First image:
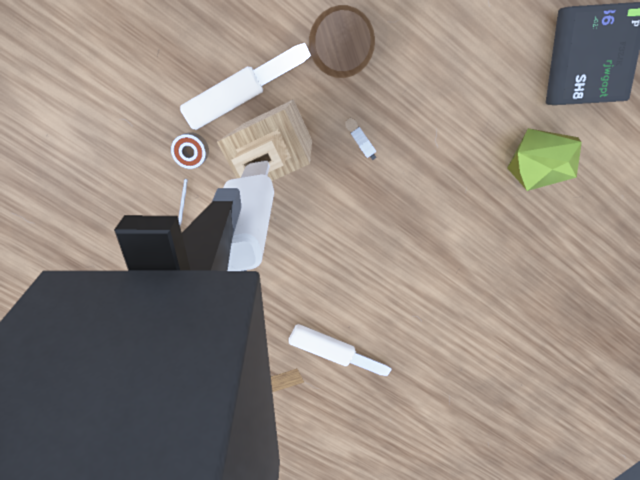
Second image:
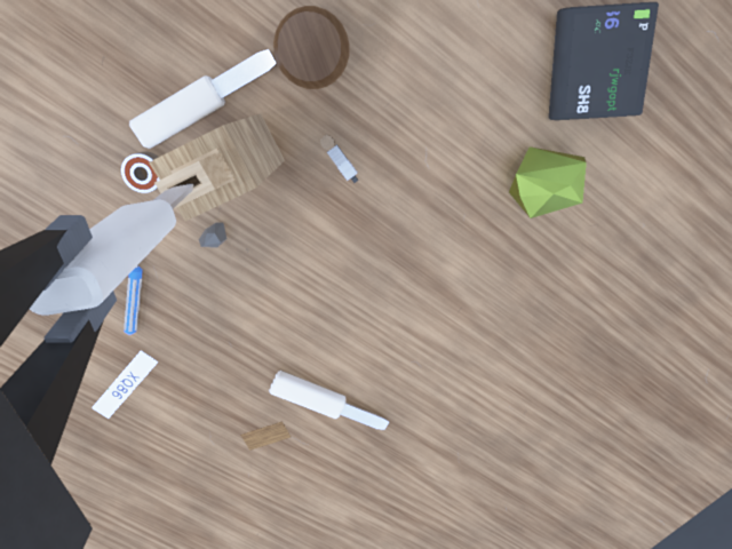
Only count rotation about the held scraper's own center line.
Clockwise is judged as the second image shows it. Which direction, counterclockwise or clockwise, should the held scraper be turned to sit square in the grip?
clockwise
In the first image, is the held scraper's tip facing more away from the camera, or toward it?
away
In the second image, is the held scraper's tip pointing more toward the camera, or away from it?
away
